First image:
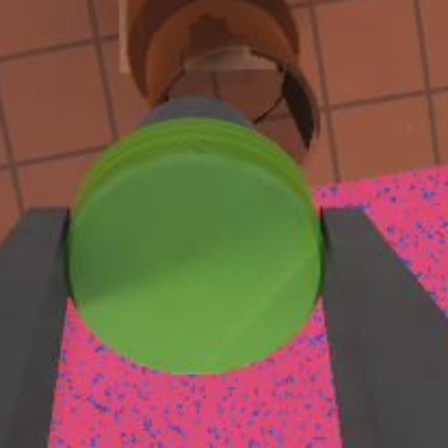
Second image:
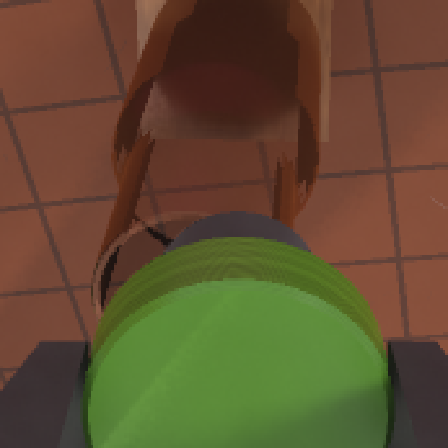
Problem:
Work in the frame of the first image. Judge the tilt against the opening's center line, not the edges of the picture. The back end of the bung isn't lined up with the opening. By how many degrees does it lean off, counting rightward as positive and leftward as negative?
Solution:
-4°
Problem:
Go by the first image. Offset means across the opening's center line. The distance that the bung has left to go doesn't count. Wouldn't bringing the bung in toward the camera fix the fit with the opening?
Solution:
Yes
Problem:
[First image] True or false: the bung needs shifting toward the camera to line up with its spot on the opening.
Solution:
True
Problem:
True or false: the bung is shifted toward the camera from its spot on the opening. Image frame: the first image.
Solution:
False
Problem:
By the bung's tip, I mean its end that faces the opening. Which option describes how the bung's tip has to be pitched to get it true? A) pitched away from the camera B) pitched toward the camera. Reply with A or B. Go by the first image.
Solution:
A
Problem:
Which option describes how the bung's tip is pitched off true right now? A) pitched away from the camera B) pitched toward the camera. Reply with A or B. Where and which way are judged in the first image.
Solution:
B
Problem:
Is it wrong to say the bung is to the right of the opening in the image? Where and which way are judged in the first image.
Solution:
Yes
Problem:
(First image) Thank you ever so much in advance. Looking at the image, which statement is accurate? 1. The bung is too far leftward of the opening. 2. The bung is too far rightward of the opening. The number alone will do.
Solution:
1
